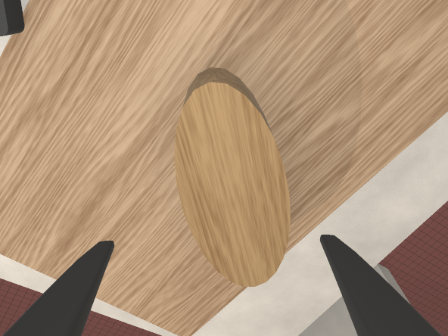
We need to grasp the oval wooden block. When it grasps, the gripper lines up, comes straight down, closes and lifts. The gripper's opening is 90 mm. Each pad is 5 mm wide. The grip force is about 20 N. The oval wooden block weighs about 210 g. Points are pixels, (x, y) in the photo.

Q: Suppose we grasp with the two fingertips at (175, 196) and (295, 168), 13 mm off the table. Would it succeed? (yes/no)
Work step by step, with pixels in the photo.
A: Way in: clear.
The fingers overlap it by 28 mm from their tips.
Width at the pads: 68 mm
Once gripped, the pads press on it head-on.
Weight: about 210 g
Center of mass: (234, 185), 4 mm horizontally from the middle of where it's gripped
The pads can hold that.
Answer: yes
